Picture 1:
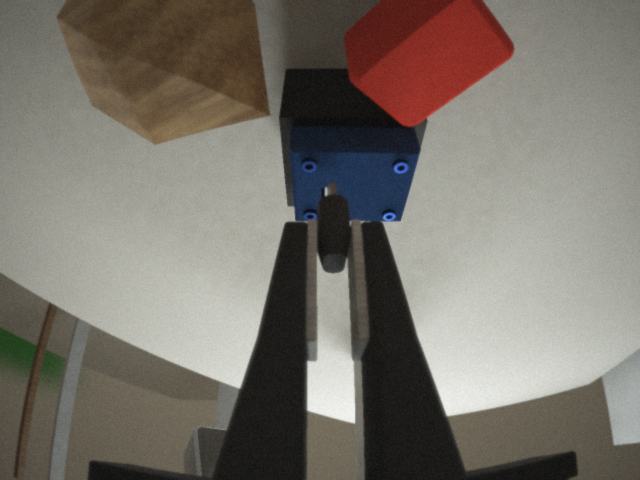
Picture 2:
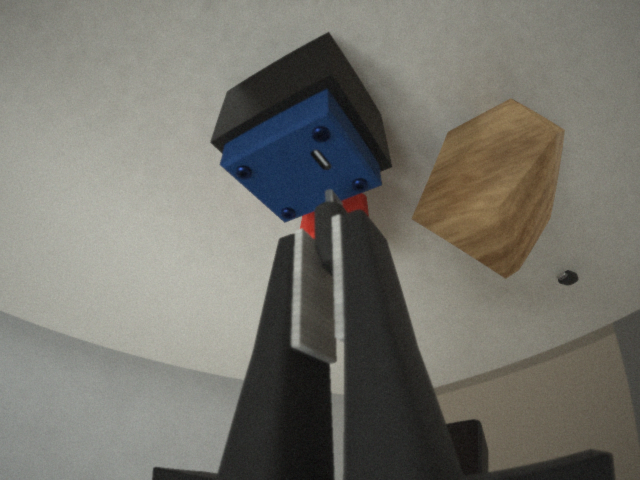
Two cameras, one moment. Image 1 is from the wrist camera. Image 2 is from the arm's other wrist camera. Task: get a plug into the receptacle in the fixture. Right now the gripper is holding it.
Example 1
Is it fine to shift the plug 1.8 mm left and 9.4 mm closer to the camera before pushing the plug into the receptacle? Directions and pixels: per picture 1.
No. That move goes the wrong way. Roll the plug 2° counterclockwise, as seen from its tail end. Shift the plug 1.8 mm left and 9.4 mm farther from the camera. Then slide it straight in.
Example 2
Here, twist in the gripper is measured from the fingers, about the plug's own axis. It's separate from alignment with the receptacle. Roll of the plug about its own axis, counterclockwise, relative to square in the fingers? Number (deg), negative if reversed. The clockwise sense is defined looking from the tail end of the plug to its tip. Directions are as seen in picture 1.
-2
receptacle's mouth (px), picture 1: (326, 196)
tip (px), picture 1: (331, 191)
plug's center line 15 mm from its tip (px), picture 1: (333, 233)
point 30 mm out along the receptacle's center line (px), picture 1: (327, 278)
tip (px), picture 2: (334, 197)
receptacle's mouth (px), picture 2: (321, 160)
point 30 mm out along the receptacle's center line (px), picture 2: (322, 246)
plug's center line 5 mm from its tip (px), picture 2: (334, 210)
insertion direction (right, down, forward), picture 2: [0.00, -0.83, 0.56]
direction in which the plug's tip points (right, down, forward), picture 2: [0.00, -0.83, 0.56]
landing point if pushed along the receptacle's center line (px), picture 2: (333, 181)
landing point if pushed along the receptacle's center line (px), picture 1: (331, 175)
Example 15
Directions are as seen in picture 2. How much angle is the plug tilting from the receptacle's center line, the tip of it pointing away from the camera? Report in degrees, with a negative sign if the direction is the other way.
0
